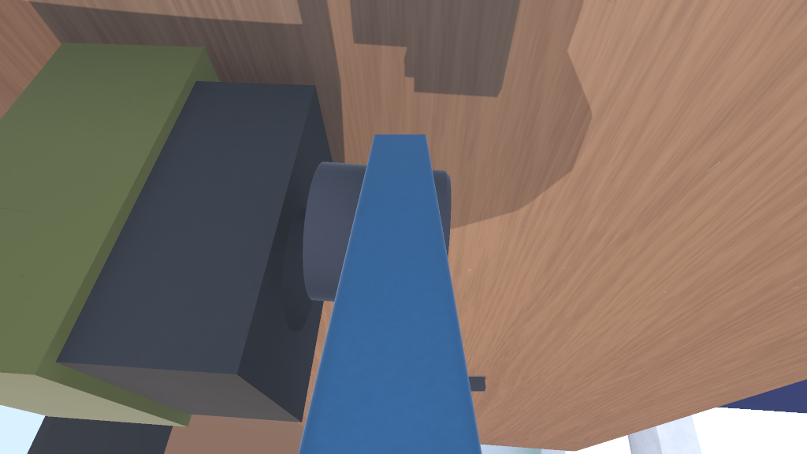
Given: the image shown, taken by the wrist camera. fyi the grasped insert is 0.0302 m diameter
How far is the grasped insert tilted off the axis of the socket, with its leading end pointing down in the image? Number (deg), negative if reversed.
-1.2
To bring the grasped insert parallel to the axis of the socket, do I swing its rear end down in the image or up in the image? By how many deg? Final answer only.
up, 1.2°
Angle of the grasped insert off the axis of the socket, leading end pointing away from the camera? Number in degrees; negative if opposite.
-2.1
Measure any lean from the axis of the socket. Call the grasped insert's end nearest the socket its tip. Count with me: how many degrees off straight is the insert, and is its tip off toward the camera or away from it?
2.1 degrees, toward the camera.
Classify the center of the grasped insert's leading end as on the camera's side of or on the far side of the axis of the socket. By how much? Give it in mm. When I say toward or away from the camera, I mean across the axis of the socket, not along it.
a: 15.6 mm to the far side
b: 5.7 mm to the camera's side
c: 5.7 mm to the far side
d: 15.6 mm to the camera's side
d
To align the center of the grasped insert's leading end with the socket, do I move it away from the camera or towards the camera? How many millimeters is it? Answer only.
away, 15.6 mm
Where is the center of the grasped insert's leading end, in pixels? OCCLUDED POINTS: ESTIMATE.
(320, 230)
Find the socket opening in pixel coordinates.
(303, 268)
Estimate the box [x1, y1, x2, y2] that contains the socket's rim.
[282, 205, 318, 332]
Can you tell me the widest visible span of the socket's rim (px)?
127 px
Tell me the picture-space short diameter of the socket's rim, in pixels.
35 px
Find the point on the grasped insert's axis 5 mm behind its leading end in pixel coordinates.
(343, 232)
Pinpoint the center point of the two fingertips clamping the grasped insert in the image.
(401, 200)
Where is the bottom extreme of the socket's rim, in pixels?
(298, 331)
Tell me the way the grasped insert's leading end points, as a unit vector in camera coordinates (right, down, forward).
[-1.00, -0.07, 0.01]
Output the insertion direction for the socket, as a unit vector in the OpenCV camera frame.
[-1.00, -0.05, 0.05]
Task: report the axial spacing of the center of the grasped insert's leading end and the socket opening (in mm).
7.7 mm
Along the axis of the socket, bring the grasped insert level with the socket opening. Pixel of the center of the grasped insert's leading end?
(286, 229)
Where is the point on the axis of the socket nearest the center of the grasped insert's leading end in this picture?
(332, 270)
